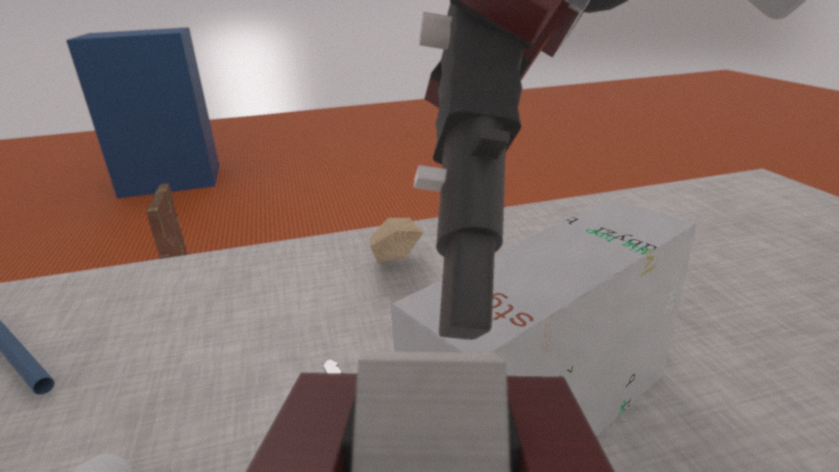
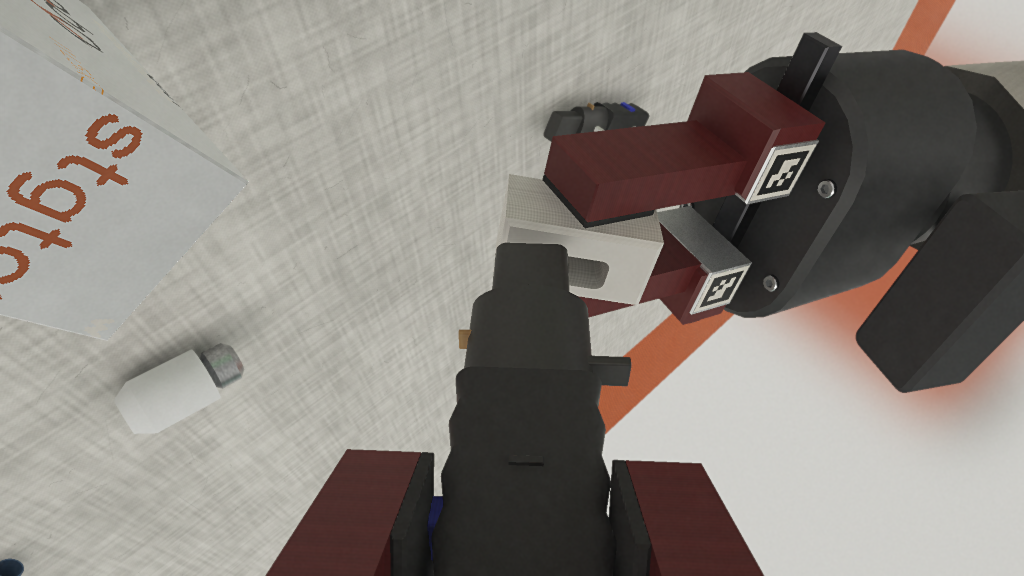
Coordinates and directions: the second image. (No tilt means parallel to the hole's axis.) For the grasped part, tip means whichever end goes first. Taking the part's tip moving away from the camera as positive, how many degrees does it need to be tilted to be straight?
-3.8°
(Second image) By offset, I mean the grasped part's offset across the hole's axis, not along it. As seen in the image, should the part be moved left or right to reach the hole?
Right
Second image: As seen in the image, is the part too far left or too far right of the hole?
Too far left
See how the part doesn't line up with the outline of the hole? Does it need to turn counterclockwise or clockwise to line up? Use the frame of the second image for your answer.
clockwise
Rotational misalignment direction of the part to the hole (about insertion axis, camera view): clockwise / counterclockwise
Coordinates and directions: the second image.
counterclockwise
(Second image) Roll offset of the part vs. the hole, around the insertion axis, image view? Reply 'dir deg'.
ccw 9.2
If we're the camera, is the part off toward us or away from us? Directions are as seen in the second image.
toward us
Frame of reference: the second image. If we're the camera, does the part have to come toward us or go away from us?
away from us
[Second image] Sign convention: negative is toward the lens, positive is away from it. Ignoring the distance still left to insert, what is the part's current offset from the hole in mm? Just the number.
-10.2
